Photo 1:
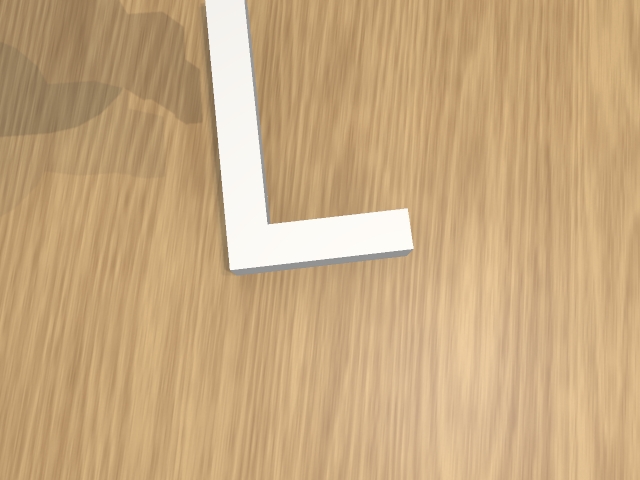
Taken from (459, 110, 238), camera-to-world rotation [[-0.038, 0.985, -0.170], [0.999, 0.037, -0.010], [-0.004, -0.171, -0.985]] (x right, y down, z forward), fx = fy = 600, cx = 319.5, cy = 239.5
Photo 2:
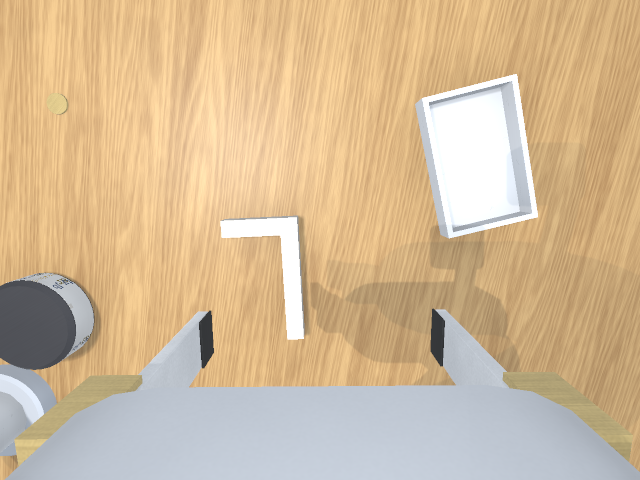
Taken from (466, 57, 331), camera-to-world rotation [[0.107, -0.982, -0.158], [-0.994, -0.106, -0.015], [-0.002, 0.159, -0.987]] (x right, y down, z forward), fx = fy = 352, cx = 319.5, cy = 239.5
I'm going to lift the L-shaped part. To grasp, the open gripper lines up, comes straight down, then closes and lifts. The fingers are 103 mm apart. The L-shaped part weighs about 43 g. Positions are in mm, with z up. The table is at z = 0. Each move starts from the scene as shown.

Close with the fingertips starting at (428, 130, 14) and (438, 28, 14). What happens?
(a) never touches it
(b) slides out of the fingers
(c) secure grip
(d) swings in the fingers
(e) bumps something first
e

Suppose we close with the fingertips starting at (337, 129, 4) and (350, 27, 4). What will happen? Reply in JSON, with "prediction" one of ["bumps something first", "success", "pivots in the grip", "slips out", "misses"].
{"prediction": "success"}

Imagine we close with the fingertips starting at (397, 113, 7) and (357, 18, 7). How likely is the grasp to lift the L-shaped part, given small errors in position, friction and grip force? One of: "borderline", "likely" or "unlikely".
likely

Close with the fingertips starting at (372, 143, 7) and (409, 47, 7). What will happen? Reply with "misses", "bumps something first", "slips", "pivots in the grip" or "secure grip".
secure grip

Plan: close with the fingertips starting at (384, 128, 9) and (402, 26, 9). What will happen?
It's held firmly, and lifts cleanly.

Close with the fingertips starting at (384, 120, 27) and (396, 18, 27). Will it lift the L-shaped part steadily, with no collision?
No

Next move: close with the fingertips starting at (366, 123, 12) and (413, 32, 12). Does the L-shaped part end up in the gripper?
Yes

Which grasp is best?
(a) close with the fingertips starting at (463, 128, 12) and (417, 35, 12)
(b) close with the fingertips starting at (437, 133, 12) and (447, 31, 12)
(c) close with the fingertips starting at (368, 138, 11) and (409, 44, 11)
(c)
